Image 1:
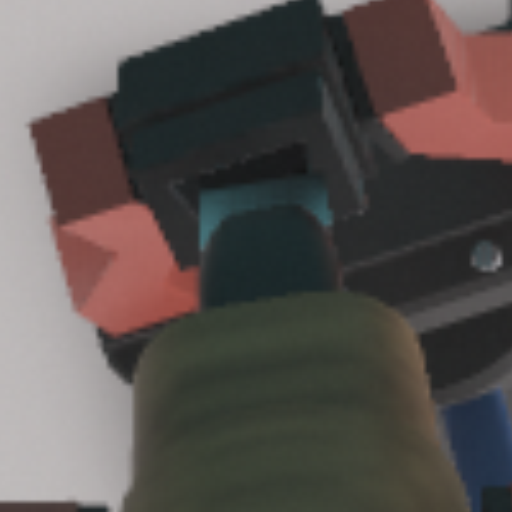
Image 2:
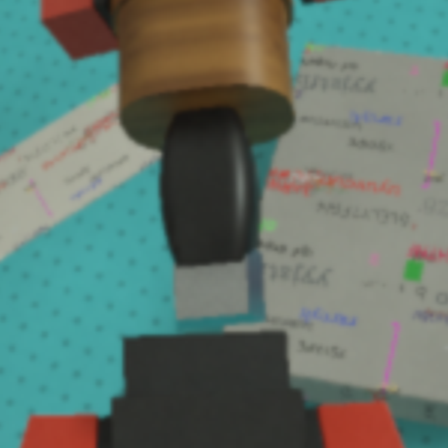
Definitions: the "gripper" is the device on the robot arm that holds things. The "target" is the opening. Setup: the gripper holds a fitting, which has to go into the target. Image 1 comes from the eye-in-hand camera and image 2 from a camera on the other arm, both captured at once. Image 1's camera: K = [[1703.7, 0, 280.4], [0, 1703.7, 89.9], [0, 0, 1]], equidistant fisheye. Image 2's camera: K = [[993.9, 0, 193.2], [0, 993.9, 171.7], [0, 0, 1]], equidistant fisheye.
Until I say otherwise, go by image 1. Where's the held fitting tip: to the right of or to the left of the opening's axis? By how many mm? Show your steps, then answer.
Leading end at (266, 204), opening at (250, 192)
Gap along the axis ≈ 3.3 mm
Pushed straight in, it lands at (264, 187)
Its miss has a component of 14.7 px to the right
Scale that way ≈ 9.29 px/mm
Offset = 14.7 / 9.29 = 1.6 mm
So: 1.6 mm right
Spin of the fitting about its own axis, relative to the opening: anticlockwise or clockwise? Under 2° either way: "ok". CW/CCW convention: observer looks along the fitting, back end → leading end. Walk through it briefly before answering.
Across its leading end, its midline runs from (209, 214) to (322, 194)
Matched to the opening, that would run from (212, 222) to (320, 186)
So it's rolled about 11° clockwise
So: Clockwise
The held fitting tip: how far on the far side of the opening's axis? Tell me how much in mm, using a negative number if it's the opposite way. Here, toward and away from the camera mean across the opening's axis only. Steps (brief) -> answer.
Image 1: leading end at (266, 204), opening at (250, 192)
Image 2: leading end at (216, 321), opening at (205, 344)
Let g be the gap along the axis, d the offset away from image 1's camera, and s the offset to the right in image 1
s ≈ 1.6 mm
In image 1 it looks 1.4 mm out along the axis: 0.54 g + 0.84 d - 0.01 s = 1.4
In image 2 it looks 3.2 mm out along the axis: 0.97 g + 0.22 d + 0.07 s = 3.2
Solving: g = 3.3 mm, d = -0.4 mm
So: -0.4
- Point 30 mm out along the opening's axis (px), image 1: (261, 367)
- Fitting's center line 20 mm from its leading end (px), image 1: (275, 320)
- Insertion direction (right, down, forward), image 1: [-0.05, -0.49, 0.87]
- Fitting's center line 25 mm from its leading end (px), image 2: (209, 158)
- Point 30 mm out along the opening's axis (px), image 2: (197, 149)
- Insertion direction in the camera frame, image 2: [0.03, 0.92, -0.40]
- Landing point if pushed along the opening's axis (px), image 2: (217, 344)
